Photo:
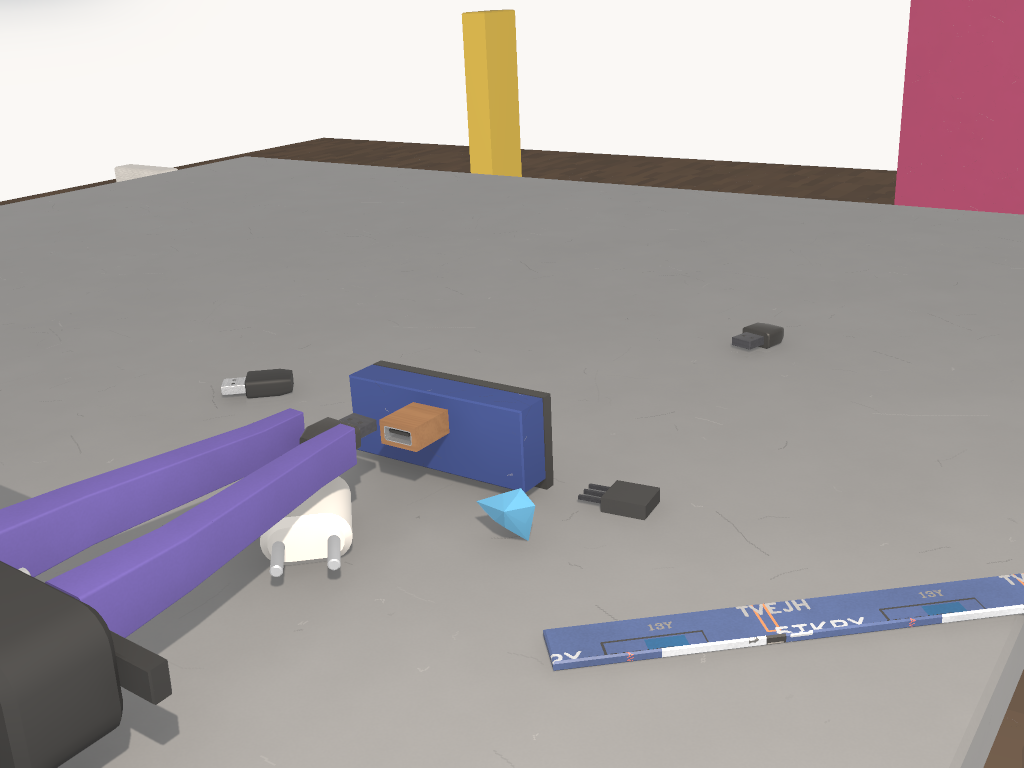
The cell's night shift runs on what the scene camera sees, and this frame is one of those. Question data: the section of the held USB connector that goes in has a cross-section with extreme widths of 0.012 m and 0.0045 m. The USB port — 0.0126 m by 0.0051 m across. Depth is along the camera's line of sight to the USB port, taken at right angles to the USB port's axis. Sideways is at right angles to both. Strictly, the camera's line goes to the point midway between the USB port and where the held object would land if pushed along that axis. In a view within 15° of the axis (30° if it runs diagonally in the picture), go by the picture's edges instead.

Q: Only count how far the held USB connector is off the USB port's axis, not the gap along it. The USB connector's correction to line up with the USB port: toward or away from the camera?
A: Toward
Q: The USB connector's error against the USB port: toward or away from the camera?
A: Away
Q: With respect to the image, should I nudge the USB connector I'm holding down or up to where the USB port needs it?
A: down
